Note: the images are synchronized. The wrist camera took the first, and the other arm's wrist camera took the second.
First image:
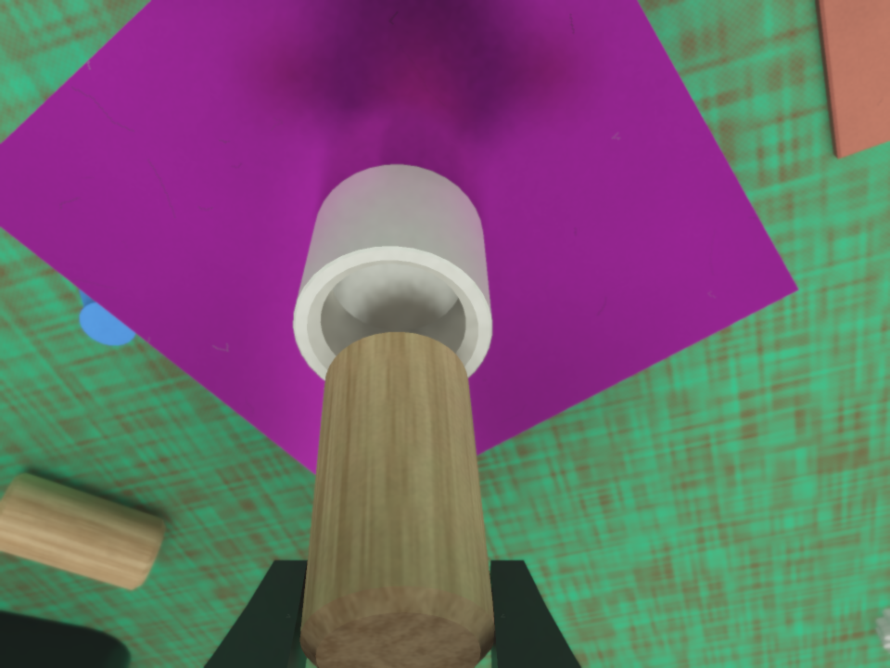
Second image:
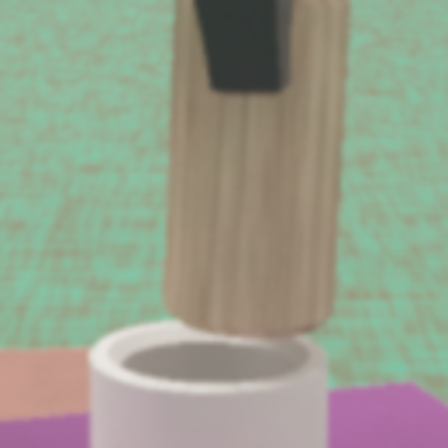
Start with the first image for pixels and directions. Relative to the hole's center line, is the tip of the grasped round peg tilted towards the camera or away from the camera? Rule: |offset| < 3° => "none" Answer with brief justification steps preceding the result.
Tip at [396, 378]
30 mm back along its center line: [397, 531]
If it were straight, that would be at [388, 526]
The difference has a component of 4.3 px away from the camera
At about 4.7 px/mm, that's 4.3 / 4.7 = 0.9 mm
Its back end leans asin(0.9 / 30) = 2° that way, so its tip points towards the camera
=> none
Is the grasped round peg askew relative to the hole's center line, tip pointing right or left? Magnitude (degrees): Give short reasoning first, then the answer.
Tip at [396, 378]
30 mm back along its center line: [397, 531]
If it were straight, that would be at [388, 526]
The difference has a component of 9.5 px right
At about 7.44 px/mm, that's 9.5 / 7.44 = 1.3 mm
Its back end leans asin(1.3 / 30) = 2° that way, so its tip points left
=> Left, 2°
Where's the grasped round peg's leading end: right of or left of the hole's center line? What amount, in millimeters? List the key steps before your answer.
Tip at [396, 378], hole at [393, 332]
Gap along the axis ≈ 5.2 mm
Pushed straight in, it lands at [398, 358]
Its miss has a component of 6.5 px right
Scale that way ≈ 5.97 px/mm
Offset = 6.5 / 5.97 = 1.1 mm
=> Right, 1.1 mm
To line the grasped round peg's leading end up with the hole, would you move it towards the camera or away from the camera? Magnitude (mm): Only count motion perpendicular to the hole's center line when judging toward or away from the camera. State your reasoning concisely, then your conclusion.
The first image: tip at [396, 378], hole at [393, 332]
The second image: tip at [247, 320], hole at [207, 352]
Let g be the gap along the axis, d the offset away from the first image's camera, and s the offset to the right in the first image
s ≈ 1.1 mm
In the first image it looks 7.5 mm out along the axis: 0.62 g + 0.79 d - 0.01 s = 7.5
In the second image it looks 4.6 mm out along the axis: 0.95 g - 0.11 d + 0.28 s = 4.6
Solving: g = 5.2 mm, d = 5.5 mm
=> Towards, 5.5 mm
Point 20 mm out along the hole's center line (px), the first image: [387, 417]
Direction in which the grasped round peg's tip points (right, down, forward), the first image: [-0.05, -0.64, 0.77]
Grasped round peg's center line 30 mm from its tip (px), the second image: [256, 111]
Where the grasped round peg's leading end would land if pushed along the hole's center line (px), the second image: [247, 355]
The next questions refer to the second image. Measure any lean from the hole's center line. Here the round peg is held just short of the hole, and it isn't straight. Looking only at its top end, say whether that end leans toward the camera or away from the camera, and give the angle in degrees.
Away from the camera, 2°
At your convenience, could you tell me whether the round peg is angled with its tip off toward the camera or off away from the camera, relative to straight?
Toward
